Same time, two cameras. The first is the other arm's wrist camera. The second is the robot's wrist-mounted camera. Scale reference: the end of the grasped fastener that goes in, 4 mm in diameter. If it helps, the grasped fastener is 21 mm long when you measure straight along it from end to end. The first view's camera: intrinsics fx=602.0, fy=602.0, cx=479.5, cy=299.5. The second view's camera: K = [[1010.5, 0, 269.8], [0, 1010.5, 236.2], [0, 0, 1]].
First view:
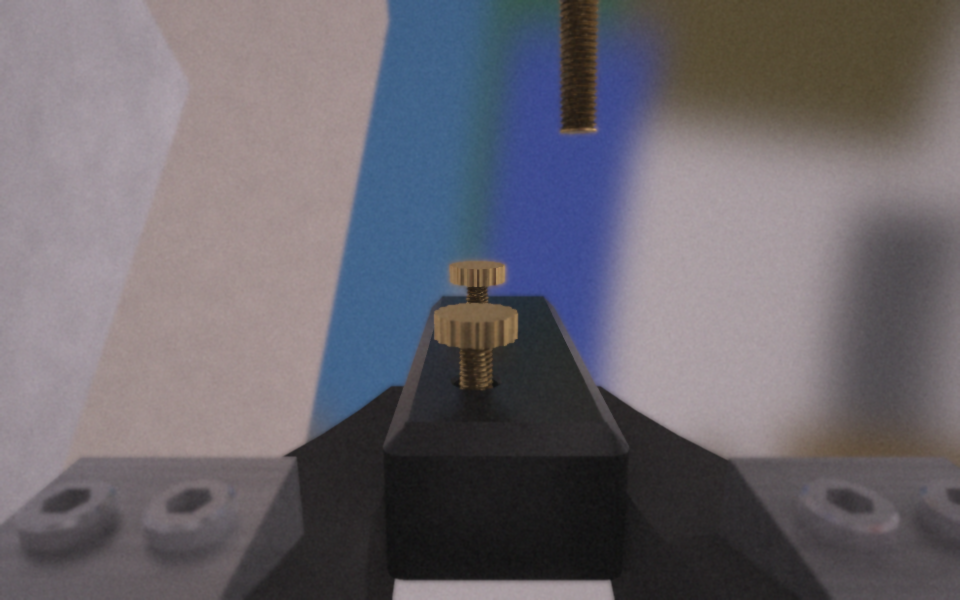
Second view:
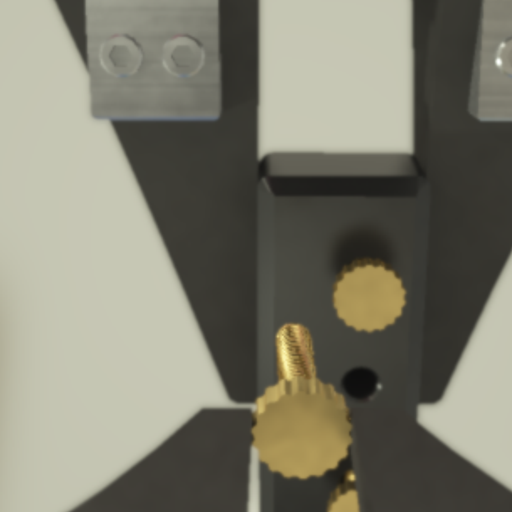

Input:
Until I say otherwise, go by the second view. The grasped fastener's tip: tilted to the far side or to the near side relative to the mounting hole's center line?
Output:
Near side

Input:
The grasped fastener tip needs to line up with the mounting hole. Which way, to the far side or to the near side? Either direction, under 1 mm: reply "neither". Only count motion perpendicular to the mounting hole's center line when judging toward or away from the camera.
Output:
Far side
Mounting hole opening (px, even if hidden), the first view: (476, 339)
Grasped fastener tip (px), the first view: (578, 132)
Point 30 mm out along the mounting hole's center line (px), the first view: (476, 124)
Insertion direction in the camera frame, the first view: [0.00, 0.98, 0.22]
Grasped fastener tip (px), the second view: (293, 338)
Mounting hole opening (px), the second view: (360, 384)
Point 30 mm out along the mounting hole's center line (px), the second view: (380, 501)
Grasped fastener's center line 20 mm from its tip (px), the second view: (301, 432)
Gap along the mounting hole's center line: 27.9 mm
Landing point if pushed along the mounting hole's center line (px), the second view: (290, 254)
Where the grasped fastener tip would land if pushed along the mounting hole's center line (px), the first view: (569, 390)

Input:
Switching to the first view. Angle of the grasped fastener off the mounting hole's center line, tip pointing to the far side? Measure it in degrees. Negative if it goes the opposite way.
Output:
-1.9
